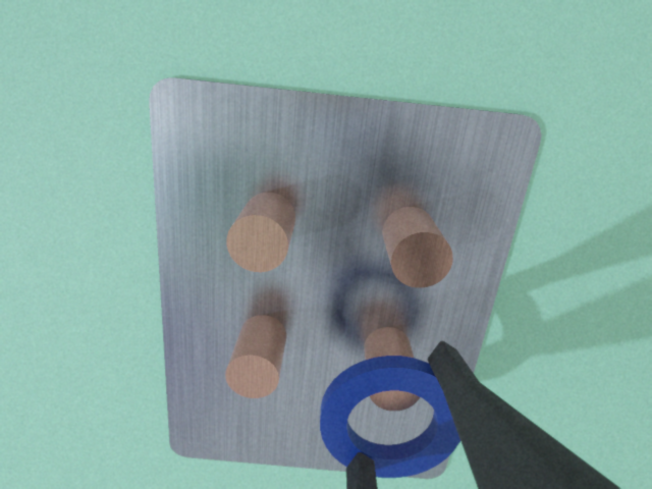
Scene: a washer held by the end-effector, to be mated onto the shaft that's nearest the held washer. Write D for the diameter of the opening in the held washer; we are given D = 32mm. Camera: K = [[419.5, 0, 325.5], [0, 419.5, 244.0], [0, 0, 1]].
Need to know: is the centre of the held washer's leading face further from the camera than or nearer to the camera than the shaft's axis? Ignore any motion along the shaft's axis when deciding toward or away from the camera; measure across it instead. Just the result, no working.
Further
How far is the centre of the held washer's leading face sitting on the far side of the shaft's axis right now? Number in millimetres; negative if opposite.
2.9
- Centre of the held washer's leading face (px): (389, 412)
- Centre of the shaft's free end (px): (395, 390)
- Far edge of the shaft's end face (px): (398, 410)
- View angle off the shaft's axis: 42.1 degrees
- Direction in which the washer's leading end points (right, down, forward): [0.02, -0.38, 0.92]
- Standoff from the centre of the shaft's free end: 7.4 mm
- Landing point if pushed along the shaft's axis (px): (387, 397)
